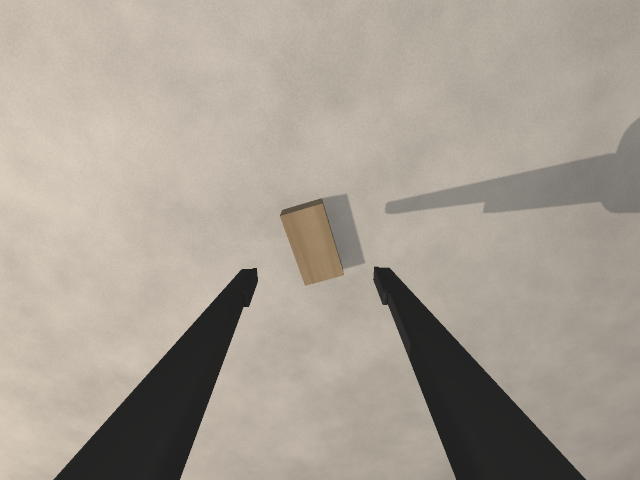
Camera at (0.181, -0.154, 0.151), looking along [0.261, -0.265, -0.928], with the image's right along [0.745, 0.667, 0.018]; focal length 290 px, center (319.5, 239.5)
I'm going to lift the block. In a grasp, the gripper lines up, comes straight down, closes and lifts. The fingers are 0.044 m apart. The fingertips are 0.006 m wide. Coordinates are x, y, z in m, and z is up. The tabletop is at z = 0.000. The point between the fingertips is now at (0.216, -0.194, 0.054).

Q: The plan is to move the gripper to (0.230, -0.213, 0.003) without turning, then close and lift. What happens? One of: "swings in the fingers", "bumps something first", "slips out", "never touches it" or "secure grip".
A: secure grip

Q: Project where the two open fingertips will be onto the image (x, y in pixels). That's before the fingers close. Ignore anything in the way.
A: (273, 269) and (349, 268)

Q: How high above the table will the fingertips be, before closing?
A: 0.003 m

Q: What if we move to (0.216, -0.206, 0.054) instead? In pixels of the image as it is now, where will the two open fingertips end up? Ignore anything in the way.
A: (238, 295) and (350, 293)

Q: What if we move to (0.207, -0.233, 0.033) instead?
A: (200, 297) and (292, 296)

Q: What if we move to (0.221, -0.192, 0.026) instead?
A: (279, 250) and (372, 249)

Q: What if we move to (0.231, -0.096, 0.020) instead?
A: (446, 99) and (551, 98)
